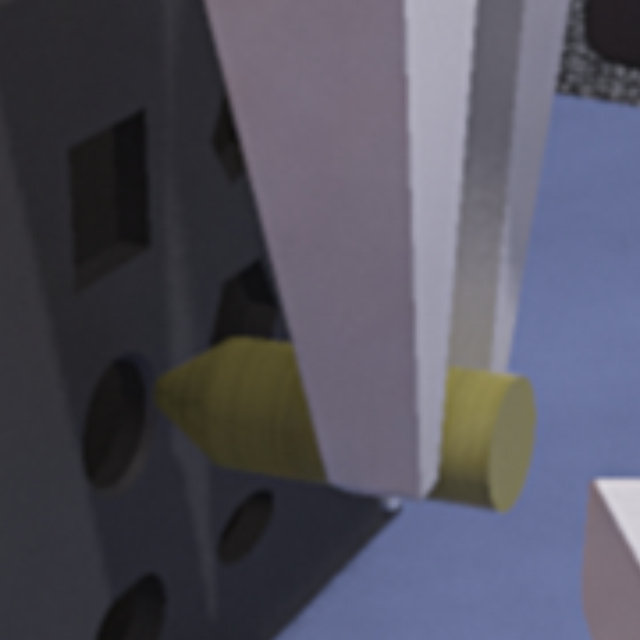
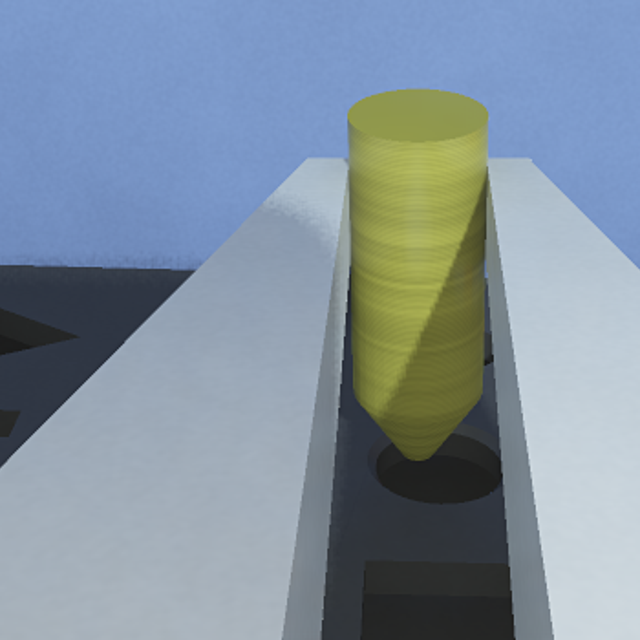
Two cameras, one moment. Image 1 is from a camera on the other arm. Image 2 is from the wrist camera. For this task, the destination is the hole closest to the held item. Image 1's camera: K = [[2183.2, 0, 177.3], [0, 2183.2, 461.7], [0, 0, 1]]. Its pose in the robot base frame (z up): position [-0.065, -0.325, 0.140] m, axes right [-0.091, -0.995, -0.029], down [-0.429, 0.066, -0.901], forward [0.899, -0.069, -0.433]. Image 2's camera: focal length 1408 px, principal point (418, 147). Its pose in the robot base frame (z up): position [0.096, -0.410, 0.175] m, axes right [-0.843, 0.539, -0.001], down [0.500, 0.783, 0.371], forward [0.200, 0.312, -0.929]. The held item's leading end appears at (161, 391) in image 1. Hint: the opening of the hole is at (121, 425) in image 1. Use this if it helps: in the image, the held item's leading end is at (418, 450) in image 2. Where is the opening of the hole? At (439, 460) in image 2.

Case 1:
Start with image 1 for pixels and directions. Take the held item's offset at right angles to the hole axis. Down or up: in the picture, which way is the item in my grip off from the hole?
up

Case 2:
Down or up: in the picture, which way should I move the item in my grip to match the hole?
down

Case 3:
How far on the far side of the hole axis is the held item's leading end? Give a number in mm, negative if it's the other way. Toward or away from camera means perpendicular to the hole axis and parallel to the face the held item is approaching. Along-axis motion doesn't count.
0.5

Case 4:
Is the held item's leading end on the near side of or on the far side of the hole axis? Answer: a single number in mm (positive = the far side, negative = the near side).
0.5

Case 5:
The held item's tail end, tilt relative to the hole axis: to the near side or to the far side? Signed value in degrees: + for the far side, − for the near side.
1

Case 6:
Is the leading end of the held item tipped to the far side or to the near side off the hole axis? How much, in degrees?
Near side, 1 degree

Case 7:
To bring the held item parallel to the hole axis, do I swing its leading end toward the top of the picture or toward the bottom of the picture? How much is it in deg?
Up, 2 degrees
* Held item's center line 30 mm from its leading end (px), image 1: (432, 432)
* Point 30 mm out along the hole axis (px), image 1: (384, 480)
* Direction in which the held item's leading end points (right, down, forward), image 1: [-0.89, -0.15, 0.44]
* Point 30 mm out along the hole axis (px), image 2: (450, 208)
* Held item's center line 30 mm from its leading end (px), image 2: (418, 193)
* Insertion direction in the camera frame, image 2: [-0.03, 0.93, 0.37]
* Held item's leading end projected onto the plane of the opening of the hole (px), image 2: (417, 479)
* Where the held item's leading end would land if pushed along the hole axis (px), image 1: (131, 385)

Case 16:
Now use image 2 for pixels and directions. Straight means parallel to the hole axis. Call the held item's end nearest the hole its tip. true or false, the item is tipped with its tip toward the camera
false

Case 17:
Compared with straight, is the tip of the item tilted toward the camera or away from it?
The tip is tilted 2° away from the camera.
